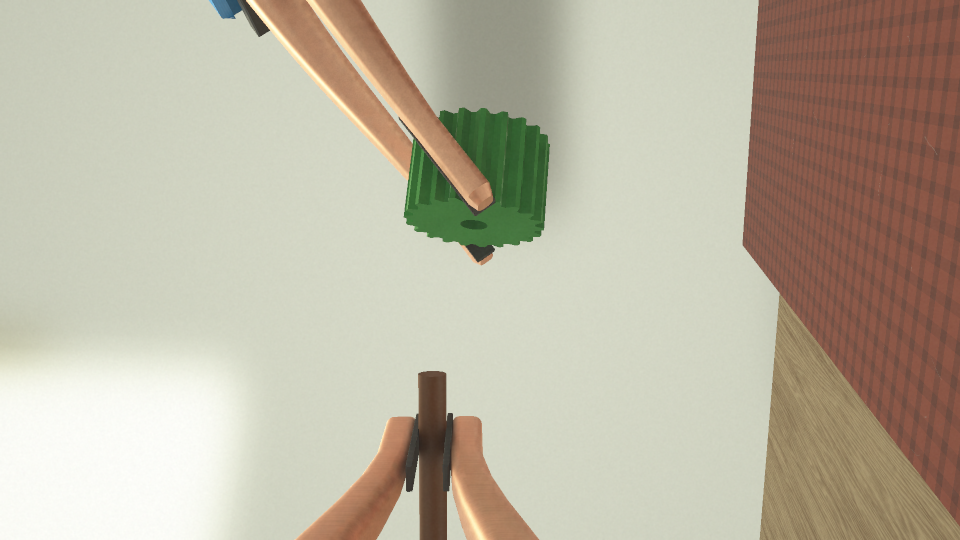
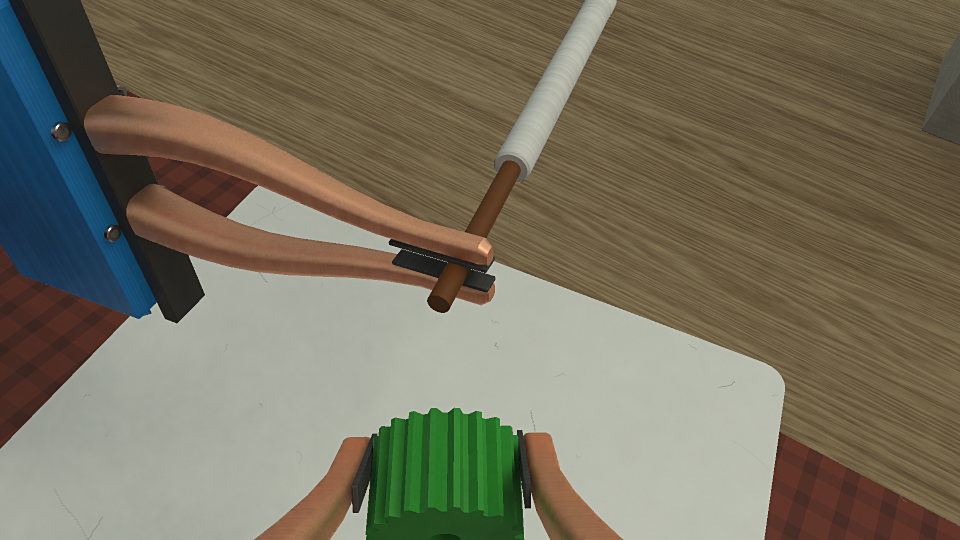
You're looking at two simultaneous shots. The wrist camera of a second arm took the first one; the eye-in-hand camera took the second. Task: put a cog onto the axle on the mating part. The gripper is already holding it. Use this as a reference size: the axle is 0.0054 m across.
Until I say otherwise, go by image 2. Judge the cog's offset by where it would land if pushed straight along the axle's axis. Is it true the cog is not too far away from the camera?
No

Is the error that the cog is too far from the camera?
Yes

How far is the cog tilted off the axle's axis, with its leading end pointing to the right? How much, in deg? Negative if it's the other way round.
-21

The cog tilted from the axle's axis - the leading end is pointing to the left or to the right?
left

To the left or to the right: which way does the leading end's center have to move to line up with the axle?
left
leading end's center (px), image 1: (473,224)
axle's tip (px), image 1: (432,373)
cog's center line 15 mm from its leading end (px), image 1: (480,157)
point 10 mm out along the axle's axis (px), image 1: (431,321)
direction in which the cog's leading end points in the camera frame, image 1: [-0.09, 0.96, -0.28]
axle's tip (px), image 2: (438,304)
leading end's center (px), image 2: (446,444)
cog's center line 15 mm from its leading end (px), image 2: (445,519)
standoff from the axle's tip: 28 mm
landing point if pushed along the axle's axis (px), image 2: (492,341)
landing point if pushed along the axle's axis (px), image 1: (474,361)
